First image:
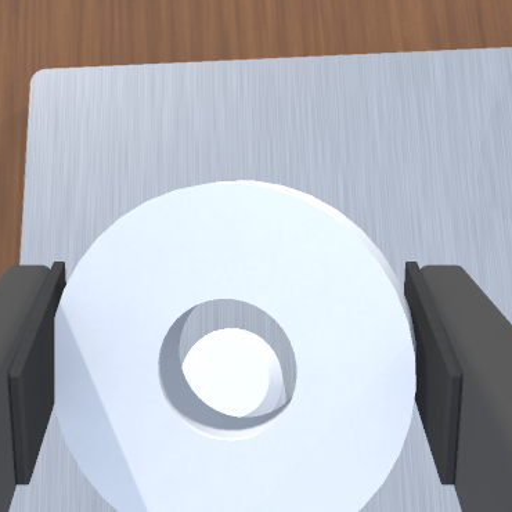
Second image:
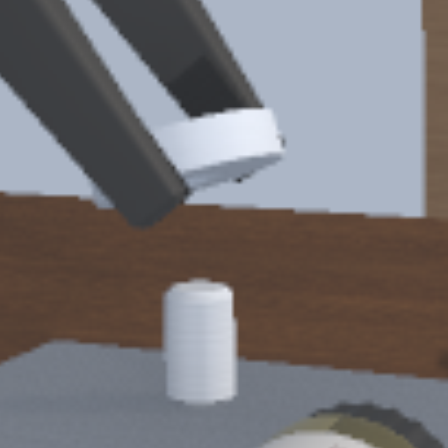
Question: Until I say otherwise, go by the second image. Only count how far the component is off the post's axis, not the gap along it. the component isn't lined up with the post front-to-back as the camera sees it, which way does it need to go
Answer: back, away from the camera
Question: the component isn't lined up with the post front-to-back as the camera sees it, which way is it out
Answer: forward, toward the camera
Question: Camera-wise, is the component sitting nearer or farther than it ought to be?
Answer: nearer
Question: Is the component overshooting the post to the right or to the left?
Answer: left
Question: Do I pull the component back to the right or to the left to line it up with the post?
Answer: right
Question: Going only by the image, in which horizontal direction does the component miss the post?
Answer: Leftward
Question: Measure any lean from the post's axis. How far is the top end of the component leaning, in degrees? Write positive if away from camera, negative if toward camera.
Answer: +15.2°
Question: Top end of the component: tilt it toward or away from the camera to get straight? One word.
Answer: toward
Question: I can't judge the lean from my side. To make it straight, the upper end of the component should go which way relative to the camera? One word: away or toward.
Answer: toward
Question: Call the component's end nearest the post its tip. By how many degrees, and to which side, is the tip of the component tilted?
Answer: 14.6° to the right
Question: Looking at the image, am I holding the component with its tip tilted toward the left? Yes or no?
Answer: No
